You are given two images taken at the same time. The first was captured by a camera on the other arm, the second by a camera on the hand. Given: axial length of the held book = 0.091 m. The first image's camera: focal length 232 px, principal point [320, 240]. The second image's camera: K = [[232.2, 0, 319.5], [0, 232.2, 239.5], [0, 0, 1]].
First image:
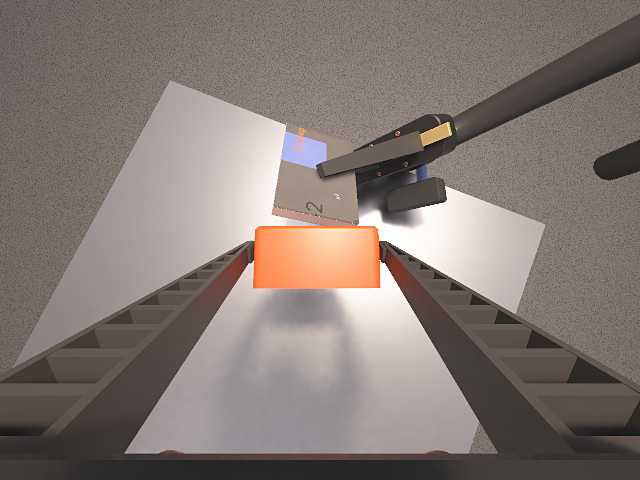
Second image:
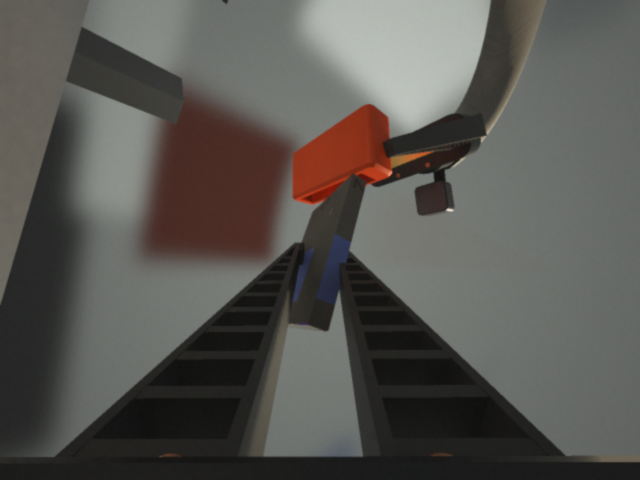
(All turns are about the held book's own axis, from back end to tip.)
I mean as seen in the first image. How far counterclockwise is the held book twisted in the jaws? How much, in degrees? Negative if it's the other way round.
+27.3
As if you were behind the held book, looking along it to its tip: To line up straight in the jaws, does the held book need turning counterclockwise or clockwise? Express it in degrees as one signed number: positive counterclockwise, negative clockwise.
+27.3
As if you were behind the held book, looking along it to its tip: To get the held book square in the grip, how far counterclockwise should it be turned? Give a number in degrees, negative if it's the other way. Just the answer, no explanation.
+27.3
